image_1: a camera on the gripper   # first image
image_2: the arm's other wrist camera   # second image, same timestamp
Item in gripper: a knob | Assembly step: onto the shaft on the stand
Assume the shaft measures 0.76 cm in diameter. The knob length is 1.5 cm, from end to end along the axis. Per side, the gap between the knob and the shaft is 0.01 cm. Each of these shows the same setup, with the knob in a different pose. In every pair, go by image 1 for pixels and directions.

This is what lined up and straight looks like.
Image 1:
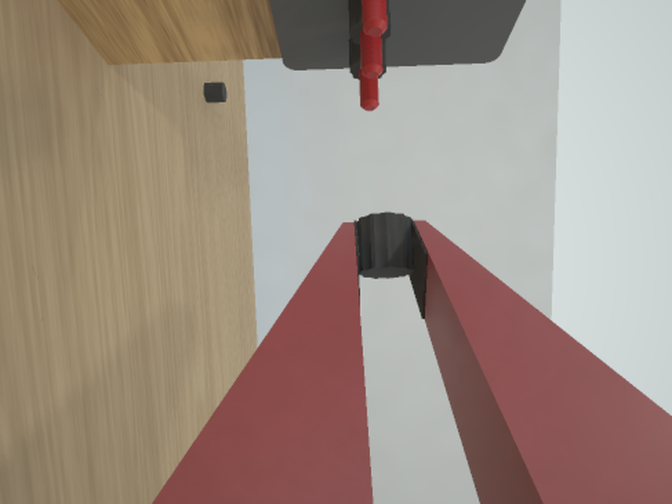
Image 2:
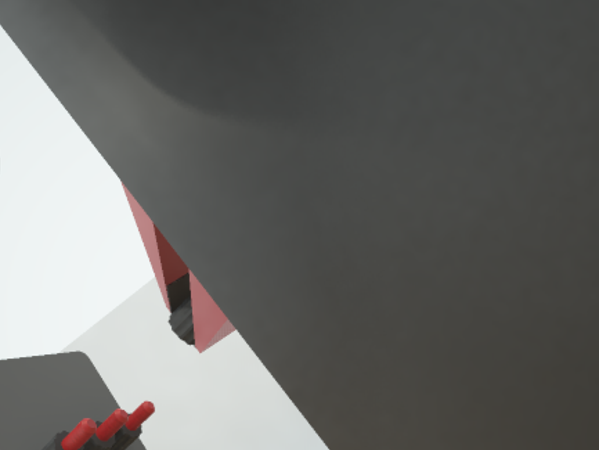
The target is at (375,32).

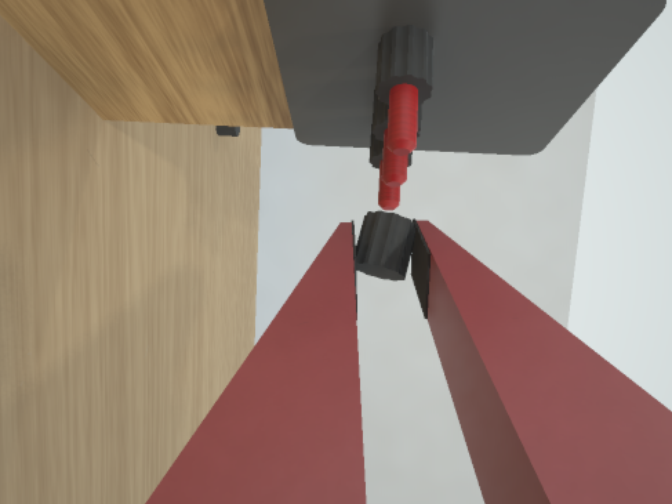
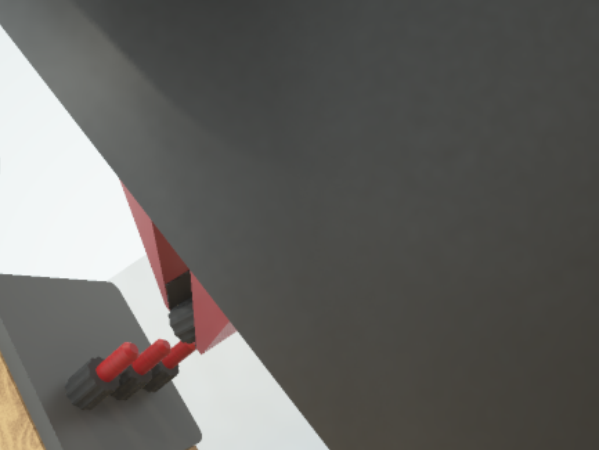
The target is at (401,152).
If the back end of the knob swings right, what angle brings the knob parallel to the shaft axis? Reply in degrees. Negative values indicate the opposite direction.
11
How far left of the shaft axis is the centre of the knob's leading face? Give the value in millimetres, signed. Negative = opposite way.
1.9
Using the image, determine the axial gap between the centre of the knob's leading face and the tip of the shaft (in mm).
14.8

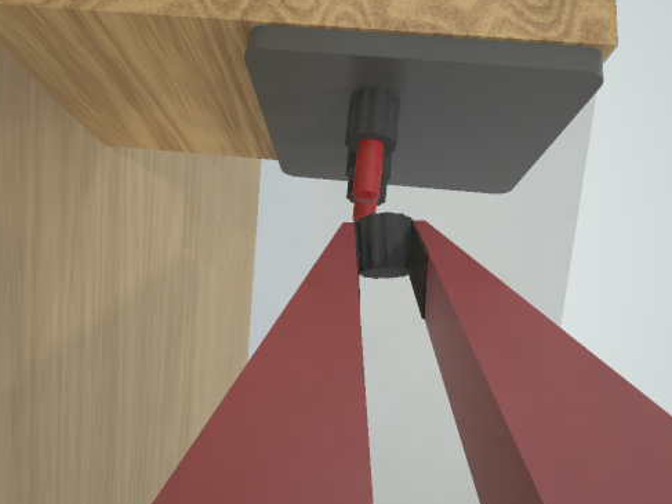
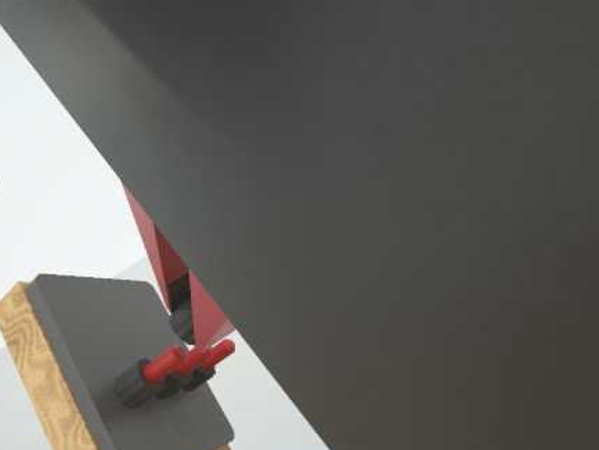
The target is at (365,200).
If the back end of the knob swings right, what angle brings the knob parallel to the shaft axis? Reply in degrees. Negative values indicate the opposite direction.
-7
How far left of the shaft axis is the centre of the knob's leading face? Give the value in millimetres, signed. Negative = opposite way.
-5.7
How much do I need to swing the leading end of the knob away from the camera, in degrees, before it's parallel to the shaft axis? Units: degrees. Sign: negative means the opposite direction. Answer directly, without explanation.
0
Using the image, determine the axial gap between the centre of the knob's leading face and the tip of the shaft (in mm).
6.2

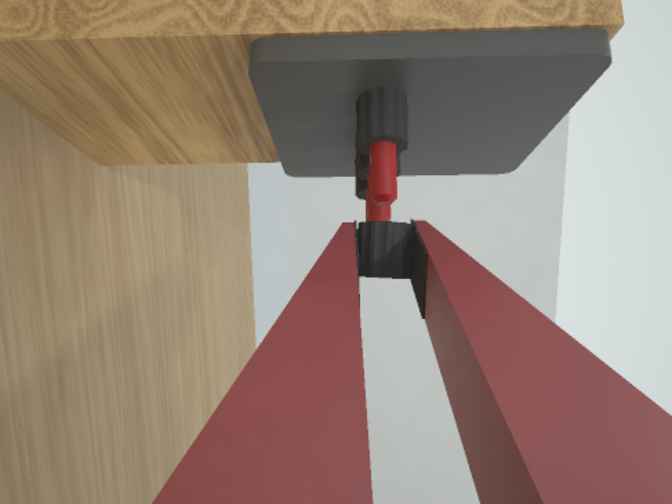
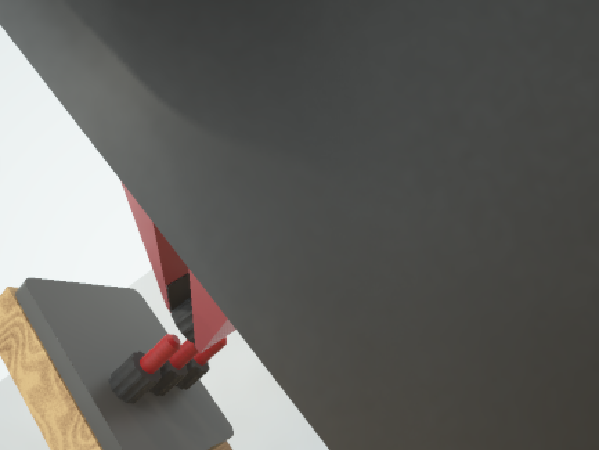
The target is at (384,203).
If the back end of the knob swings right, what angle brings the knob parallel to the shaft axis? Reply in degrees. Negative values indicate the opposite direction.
4
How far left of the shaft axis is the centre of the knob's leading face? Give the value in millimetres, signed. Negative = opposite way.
-0.2
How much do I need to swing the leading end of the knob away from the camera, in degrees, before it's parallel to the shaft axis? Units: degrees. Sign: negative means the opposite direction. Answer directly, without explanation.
10
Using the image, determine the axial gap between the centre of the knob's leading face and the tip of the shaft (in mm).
7.0

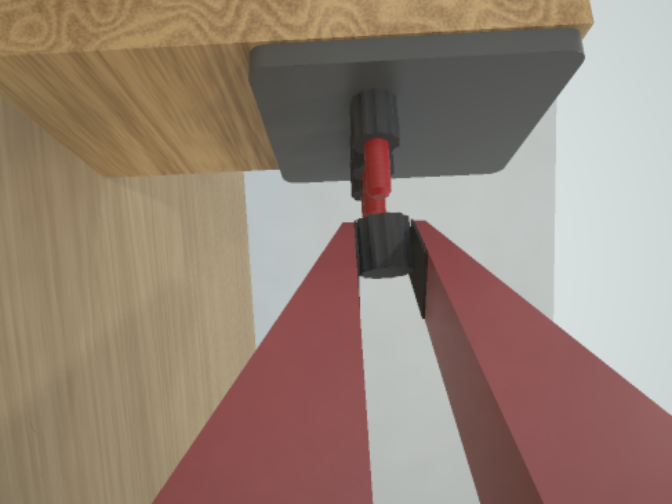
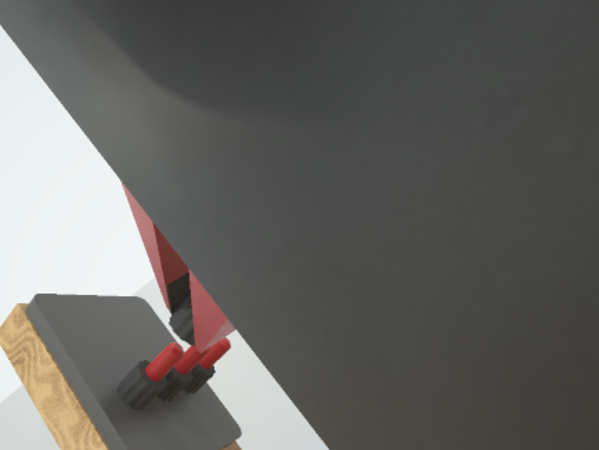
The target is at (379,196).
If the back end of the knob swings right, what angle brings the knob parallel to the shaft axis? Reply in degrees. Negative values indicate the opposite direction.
-3
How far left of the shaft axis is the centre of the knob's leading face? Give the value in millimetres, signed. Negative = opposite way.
-0.2
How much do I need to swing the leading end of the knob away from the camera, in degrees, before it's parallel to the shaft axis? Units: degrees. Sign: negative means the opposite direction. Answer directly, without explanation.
0
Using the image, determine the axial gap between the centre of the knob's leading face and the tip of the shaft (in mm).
10.7

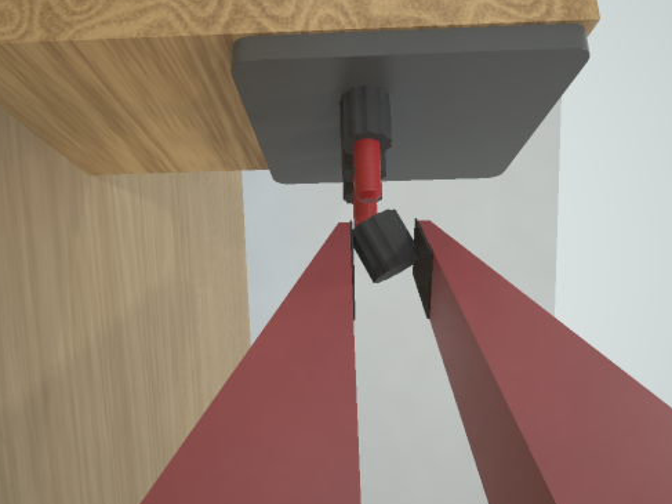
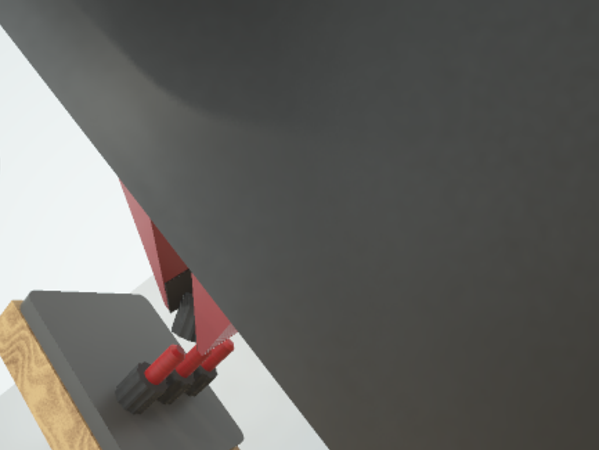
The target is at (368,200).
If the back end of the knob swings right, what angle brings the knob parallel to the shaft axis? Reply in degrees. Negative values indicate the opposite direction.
-27
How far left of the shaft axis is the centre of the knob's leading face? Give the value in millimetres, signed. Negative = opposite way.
-0.6
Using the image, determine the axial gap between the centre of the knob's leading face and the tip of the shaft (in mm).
7.4
